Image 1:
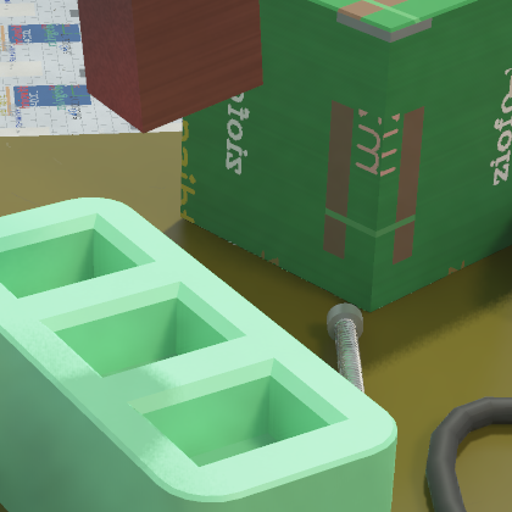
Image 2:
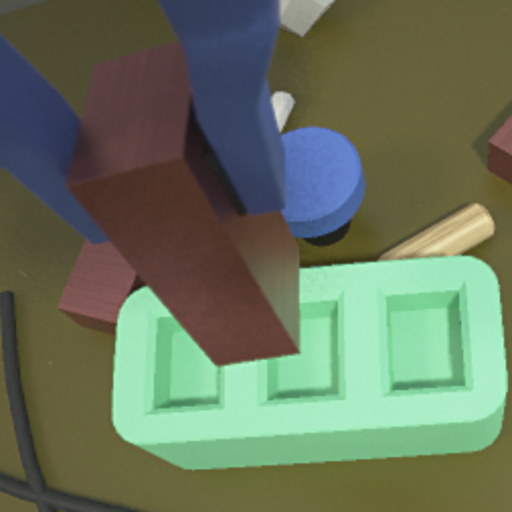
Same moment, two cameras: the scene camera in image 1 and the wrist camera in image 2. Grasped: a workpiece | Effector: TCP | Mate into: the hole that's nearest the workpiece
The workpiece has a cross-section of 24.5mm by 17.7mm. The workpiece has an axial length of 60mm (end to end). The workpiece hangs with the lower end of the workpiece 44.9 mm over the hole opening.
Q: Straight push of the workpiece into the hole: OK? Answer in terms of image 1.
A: No. Swing the workpiece's back end 5° to the right and 6° further from the camera, pivoting on its leading end. Twist it 3° clockwise, as seen from its back end. Shift the workpiece 0.0053 m to the left and 0.0043 m nearer to the camera. Then guide it straight in.
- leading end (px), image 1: (174, 88)
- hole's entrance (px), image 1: (142, 327)
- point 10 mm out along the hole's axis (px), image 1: (142, 279)
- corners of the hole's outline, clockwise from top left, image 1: (53, 322), (176, 288), (231, 333), (105, 370)
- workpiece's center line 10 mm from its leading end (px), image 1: (170, 36)
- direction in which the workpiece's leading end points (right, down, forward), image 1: [0.07, 0.77, 0.63]
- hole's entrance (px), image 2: (300, 346)
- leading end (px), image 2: (258, 306)
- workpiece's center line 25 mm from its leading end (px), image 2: (215, 238)
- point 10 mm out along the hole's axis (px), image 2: (291, 333)
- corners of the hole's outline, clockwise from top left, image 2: (265, 303), (336, 296), (338, 392), (264, 398)
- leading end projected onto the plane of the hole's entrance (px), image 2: (304, 371)
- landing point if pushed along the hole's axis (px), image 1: (171, 316)

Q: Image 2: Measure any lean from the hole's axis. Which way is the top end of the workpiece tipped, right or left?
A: It's tipped left.

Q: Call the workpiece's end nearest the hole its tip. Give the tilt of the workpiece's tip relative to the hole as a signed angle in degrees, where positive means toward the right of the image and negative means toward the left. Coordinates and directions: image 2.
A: +4°
